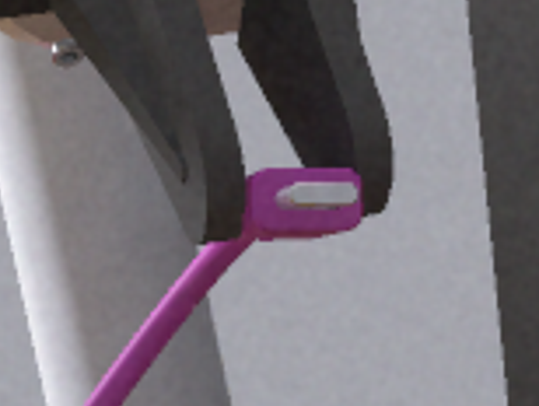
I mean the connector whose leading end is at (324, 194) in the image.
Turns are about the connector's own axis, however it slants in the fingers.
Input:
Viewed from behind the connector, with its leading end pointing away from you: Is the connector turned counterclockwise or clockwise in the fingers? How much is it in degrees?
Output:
Counterclockwise, 9°
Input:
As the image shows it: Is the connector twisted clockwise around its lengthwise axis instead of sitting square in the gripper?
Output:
Yes
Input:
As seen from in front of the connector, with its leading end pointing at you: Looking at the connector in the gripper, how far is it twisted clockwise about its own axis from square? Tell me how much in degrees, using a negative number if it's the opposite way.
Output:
9
